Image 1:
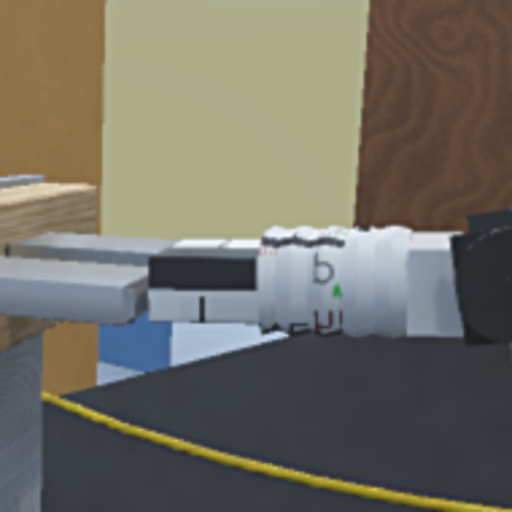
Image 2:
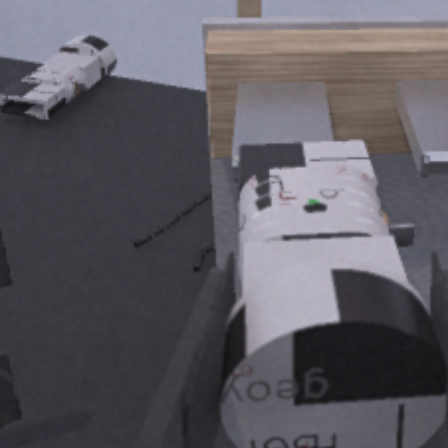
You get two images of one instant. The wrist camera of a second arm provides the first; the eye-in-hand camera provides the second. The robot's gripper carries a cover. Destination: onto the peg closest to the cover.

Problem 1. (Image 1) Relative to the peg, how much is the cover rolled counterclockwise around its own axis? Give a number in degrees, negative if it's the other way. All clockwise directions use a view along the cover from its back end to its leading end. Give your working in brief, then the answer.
Across its leading end, its midline runs from (167, 247) to (169, 308)
Matched to the peg, that would run from (167, 247) to (169, 308)
So it's rolled about 0°
=> 0
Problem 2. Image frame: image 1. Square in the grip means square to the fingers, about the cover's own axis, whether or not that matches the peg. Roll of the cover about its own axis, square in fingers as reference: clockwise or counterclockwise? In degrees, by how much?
clockwise, 1°
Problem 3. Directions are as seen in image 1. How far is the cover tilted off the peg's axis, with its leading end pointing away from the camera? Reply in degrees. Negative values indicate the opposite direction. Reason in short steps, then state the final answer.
If it were straight, the cover would be seen about 75° from end-on
It's seen about 76° from end-on
Its back end leans 76 - 75 = 1° farther from the camera, so its leading end points closer to the camera
=> -1
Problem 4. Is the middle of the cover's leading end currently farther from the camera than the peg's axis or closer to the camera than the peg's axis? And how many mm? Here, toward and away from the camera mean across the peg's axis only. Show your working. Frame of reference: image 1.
Image 1: leading end at (168, 277), peg at (152, 296)
Image 2: leading end at (302, 164), peg at (284, 171)
Let g be the gap along the axis, d the offset away from image 1's camera, and s the offset downward in image 1
s ≈ -3.7 mm
In image 1 it looks 2.7 mm out along the axis: 0.96 g + 0.27 d = 2.7
In image 2 it looks 4.4 mm across the axis (right is positive): 0.98 d - 0.18 s = 4.4
Solving: g = 1.7 mm, d = 3.8 mm
=> farther, 3.8 mm
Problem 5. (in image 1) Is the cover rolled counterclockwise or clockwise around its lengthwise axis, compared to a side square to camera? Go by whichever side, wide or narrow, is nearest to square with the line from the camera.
counterclockwise
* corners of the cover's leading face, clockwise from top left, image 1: (147, 256), (185, 238), (186, 296), (149, 322)
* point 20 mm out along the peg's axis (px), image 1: (259, 305)
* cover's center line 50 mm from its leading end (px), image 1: (447, 281)
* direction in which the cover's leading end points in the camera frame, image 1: [-0.96, -0.02, 0.29]
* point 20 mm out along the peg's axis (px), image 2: (285, 219)
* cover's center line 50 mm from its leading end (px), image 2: (321, 293)
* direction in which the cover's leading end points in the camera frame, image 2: [-0.11, -0.38, 0.92]
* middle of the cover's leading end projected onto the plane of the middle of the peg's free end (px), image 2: (302, 160)
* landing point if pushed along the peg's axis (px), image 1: (159, 277)
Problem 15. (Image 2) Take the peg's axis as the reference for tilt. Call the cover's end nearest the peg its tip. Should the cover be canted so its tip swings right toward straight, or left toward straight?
Right
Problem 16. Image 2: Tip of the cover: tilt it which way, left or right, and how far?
2° to the right
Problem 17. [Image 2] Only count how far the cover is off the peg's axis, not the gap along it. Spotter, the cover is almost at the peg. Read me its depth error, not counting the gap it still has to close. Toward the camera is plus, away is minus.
+2.8 mm
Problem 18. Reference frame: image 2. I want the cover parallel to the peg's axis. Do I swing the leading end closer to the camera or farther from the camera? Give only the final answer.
closer
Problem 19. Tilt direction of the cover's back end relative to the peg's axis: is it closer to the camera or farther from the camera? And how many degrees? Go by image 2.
closer, 3°
